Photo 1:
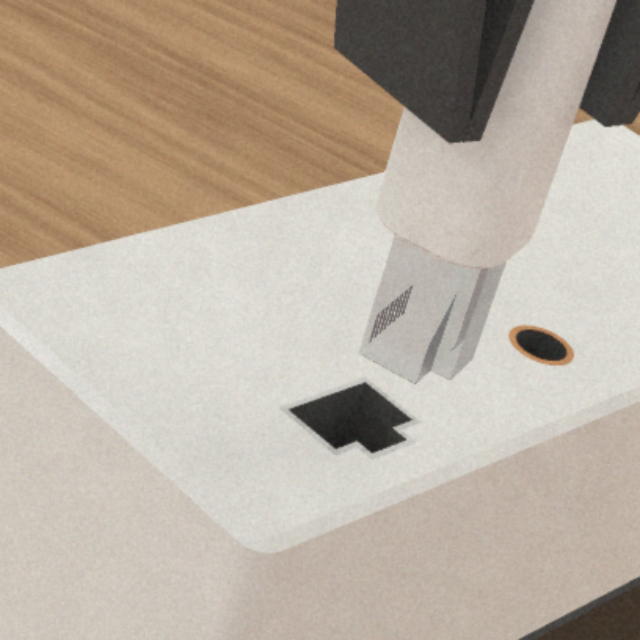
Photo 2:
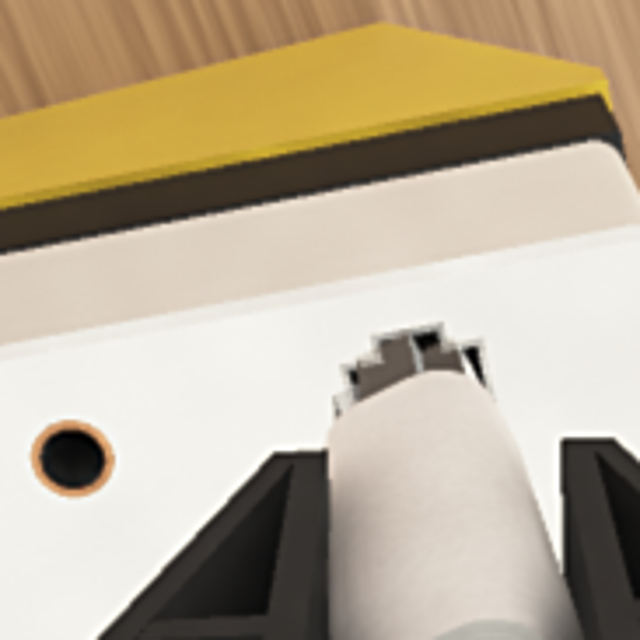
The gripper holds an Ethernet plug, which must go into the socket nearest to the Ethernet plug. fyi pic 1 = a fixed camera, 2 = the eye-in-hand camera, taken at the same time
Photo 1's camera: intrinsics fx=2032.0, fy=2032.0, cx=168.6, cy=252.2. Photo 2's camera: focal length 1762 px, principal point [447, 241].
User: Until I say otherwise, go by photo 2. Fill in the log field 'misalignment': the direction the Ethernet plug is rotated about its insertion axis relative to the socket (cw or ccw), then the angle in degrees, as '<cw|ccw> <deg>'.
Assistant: ccw 15
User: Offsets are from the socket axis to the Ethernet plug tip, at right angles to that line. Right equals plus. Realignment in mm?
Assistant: 0.9 mm
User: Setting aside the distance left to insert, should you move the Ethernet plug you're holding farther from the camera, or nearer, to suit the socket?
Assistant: Farther
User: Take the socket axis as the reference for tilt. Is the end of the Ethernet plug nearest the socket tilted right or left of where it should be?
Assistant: left
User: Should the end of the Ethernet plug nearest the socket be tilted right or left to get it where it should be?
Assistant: right
